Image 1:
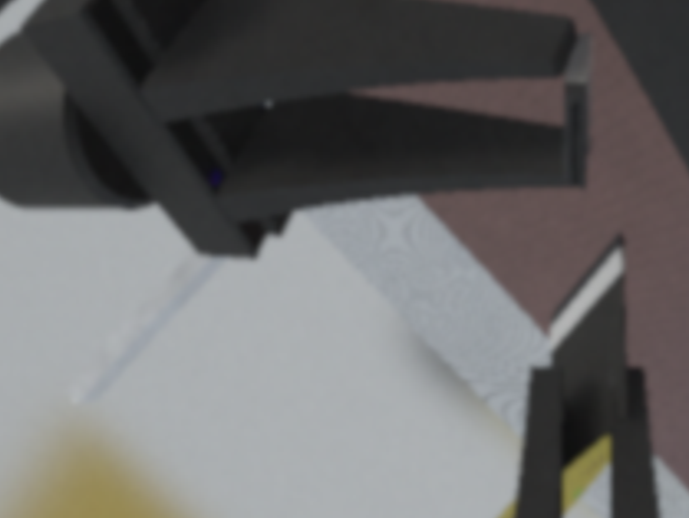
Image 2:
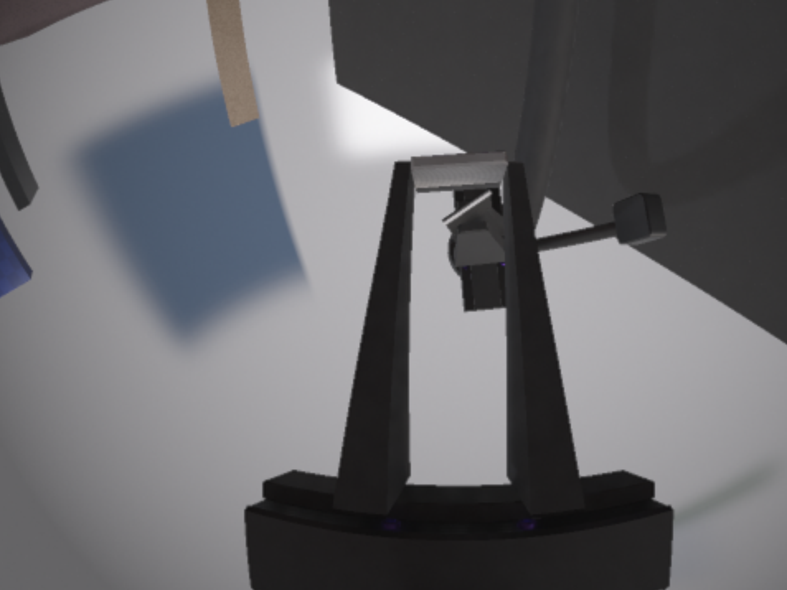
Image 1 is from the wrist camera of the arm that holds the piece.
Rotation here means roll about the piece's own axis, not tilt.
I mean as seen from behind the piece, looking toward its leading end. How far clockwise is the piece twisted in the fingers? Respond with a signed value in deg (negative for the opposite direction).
29
